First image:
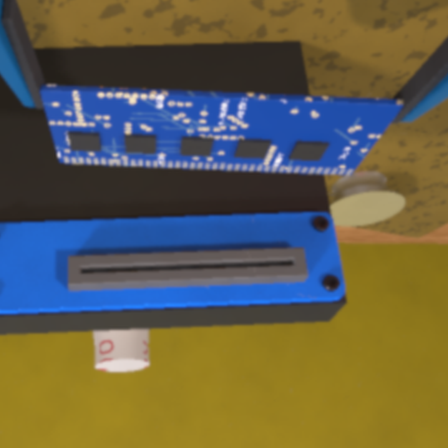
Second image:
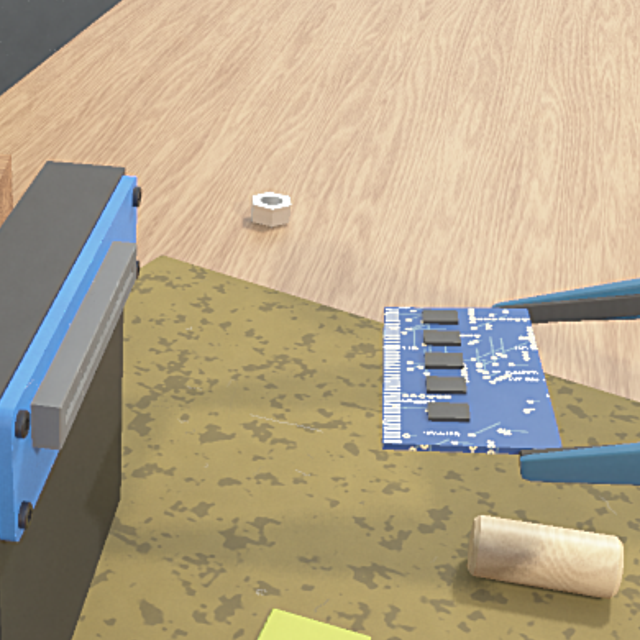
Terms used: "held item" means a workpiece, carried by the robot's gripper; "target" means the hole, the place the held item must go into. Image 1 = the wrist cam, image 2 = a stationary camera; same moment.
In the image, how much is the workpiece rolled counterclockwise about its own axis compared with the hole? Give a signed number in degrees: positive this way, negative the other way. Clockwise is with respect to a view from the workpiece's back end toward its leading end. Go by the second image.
-5
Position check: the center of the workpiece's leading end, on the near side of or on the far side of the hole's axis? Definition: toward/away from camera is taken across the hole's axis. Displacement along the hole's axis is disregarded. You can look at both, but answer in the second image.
Far side
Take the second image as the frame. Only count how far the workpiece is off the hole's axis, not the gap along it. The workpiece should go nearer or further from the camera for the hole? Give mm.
Nearer, 1.4 mm.
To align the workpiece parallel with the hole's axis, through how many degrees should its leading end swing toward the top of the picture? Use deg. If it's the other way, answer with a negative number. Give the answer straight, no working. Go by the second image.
5
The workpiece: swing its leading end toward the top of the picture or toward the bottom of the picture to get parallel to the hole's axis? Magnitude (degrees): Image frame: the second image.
Up, 5°
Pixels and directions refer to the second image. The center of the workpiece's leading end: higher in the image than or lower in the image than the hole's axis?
Lower
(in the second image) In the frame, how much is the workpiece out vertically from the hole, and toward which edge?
0.7 mm, toward the bottom edge
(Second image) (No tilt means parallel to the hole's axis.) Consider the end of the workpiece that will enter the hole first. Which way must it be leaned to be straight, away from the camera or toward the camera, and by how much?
Toward the camera, 2°
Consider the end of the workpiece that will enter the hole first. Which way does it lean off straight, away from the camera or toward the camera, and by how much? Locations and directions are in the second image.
Away from the camera, 2°
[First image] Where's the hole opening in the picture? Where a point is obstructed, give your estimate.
(187, 265)
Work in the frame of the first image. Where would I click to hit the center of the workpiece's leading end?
(204, 166)
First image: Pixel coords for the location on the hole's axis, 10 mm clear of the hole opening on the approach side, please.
(189, 255)
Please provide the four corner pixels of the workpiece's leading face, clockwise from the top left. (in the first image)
(67, 158), (344, 169), (344, 175), (66, 163)
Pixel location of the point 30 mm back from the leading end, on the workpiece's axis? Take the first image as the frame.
(217, 111)
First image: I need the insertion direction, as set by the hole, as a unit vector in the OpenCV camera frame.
[-0.01, 0.39, 0.92]
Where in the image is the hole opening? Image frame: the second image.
(103, 335)
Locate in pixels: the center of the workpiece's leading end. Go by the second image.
(382, 370)
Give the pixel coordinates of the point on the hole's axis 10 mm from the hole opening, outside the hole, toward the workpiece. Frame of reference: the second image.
(141, 340)
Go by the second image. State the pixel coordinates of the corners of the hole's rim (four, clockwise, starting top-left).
(132, 268), (132, 274), (67, 418), (67, 411)
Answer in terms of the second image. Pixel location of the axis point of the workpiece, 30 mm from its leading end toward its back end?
(511, 373)
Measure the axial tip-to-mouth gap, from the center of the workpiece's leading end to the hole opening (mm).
70.3 mm
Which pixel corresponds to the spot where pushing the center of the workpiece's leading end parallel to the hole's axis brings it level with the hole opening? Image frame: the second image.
(103, 338)
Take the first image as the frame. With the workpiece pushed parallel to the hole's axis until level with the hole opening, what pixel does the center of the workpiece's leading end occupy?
(185, 262)
